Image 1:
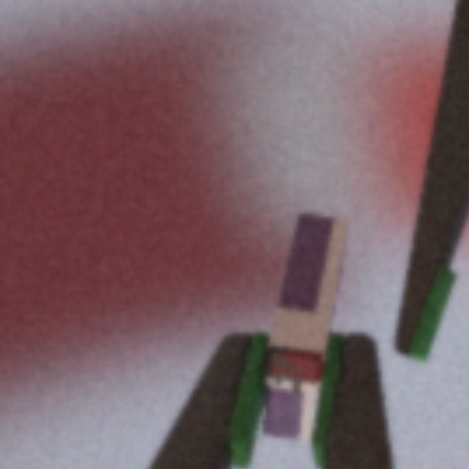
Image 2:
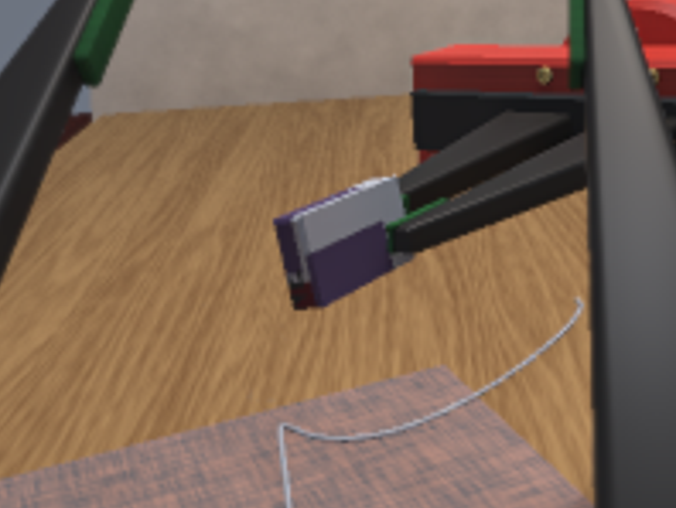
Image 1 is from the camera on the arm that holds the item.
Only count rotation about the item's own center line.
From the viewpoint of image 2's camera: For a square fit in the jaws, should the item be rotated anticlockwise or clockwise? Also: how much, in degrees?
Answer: clockwise, 11°

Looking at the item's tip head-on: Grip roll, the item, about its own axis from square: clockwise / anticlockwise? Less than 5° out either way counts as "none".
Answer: anticlockwise

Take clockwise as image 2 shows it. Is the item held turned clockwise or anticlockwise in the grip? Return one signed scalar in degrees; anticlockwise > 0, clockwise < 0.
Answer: +11
